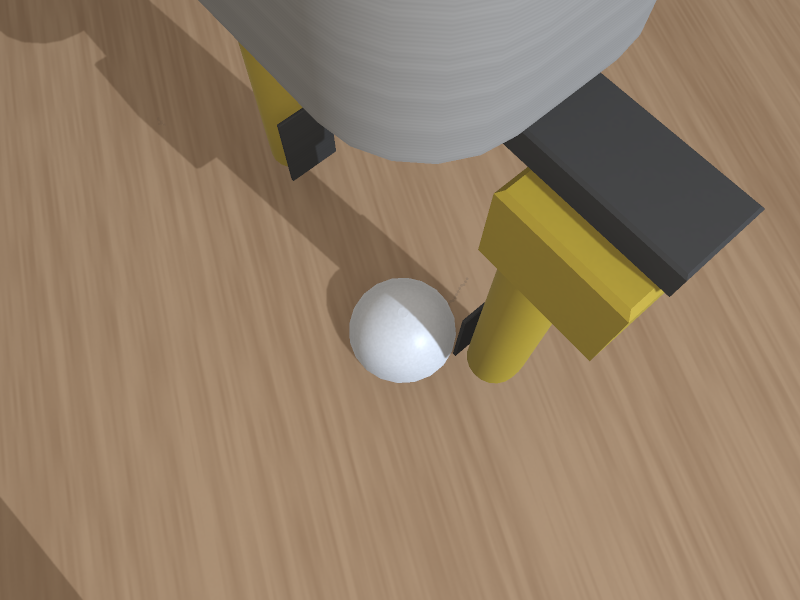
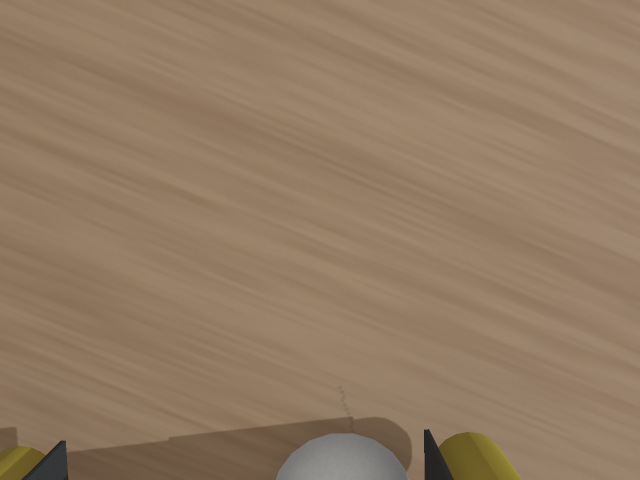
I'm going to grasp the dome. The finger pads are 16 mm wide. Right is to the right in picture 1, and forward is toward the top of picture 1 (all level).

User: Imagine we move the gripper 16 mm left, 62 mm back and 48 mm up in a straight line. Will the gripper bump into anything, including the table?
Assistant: No.
